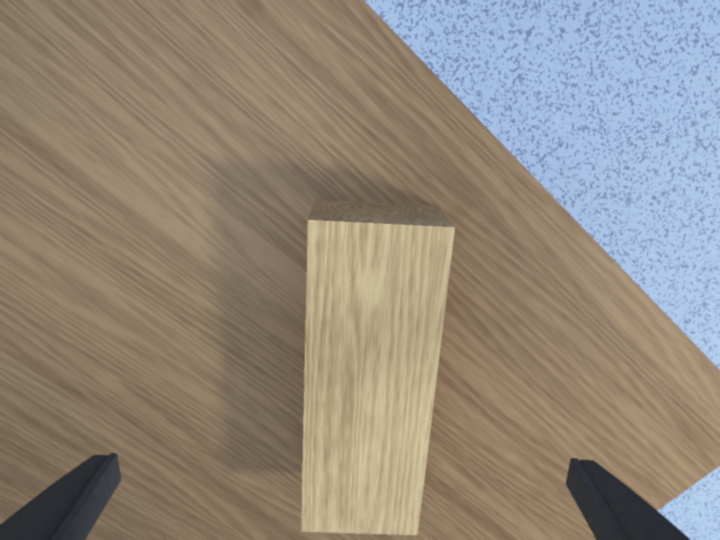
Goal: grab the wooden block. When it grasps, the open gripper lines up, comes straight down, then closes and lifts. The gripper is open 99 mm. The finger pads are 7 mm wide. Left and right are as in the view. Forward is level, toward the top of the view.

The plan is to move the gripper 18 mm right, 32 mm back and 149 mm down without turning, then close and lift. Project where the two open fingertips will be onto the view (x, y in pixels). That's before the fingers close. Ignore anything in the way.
[289, 315] and [477, 318]

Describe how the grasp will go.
It's held firmly, and lifts cleanly.

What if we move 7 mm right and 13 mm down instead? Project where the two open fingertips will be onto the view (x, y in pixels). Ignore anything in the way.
[173, 429] and [574, 434]

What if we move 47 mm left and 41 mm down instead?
[23, 369] and [356, 373]
